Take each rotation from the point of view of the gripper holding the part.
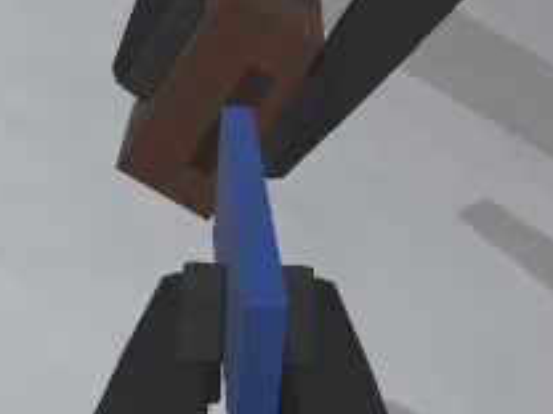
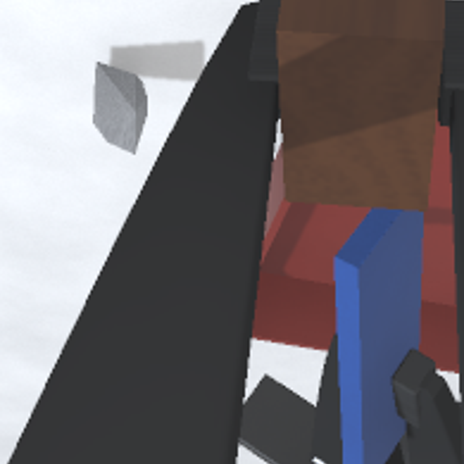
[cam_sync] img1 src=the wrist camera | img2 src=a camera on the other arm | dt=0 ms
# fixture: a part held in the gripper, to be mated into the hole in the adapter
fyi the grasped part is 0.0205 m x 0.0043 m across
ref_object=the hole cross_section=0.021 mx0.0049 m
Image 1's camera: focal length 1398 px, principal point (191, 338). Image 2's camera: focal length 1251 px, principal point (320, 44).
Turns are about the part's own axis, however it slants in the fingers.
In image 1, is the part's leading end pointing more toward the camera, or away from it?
away
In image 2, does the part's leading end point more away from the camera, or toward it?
toward
